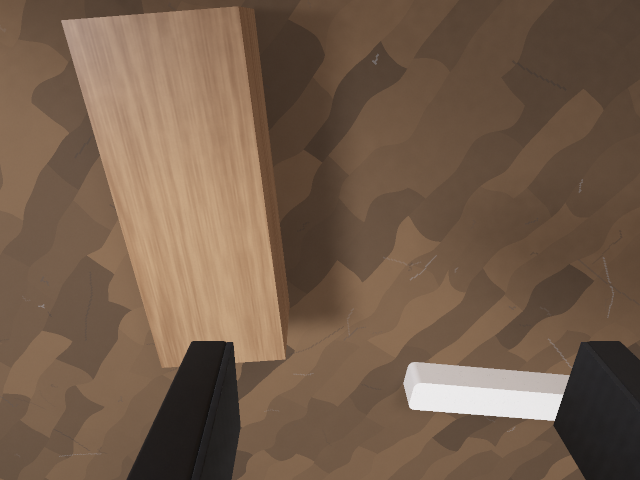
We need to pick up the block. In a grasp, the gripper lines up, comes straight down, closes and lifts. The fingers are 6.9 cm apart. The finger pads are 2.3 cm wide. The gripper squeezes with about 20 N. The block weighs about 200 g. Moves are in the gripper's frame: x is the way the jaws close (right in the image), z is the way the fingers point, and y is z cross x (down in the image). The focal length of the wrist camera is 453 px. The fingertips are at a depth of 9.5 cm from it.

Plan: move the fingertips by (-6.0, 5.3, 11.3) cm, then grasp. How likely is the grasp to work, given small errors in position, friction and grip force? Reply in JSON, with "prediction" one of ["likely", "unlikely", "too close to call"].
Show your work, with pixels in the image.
Open fingertips: (154, 298) and (297, 299)
Their height above the table: 1.5 cm
Way in: clear.
The fingers overlap it by 2.7 cm from their tips.
Width at the pads: 5.6 cm
Once gripped, the pads press on it about 5° from head-on.
Weight: about 200 g
Center of mass: (205, 199), 5.3 cm horizontally from the middle of where it's gripped
The pads can hold that.
Answer: {"prediction": "likely"}
